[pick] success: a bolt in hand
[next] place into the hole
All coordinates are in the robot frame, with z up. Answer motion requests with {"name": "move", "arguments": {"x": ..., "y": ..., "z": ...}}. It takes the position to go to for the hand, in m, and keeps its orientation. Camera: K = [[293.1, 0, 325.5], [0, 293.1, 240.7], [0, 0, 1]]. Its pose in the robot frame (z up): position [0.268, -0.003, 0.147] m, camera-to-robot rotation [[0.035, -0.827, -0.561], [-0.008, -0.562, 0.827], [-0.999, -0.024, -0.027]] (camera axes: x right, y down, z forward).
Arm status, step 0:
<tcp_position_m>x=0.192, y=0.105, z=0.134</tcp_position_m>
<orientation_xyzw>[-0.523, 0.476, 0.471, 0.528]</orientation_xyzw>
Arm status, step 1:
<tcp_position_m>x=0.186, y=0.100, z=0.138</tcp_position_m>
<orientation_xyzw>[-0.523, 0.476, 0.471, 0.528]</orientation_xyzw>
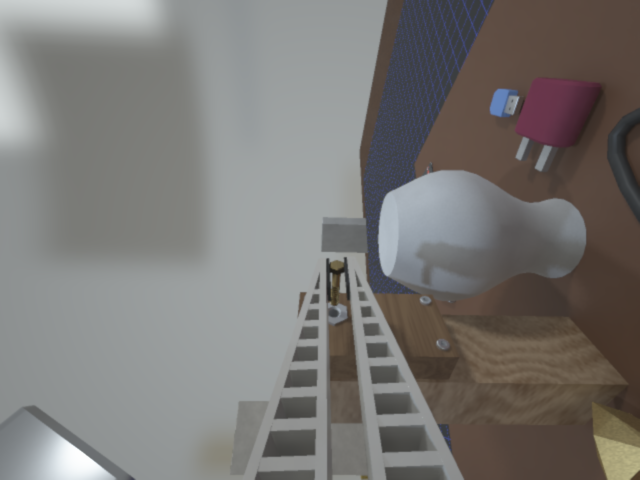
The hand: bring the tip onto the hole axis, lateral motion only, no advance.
{"name": "move", "arguments": {"x": 0.186, "y": 0.099, "z": 0.138}}

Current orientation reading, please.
[-0.523, 0.476, 0.471, 0.528]

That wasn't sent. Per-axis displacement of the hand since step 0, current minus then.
x=-0.006, y=-0.005, z=0.004
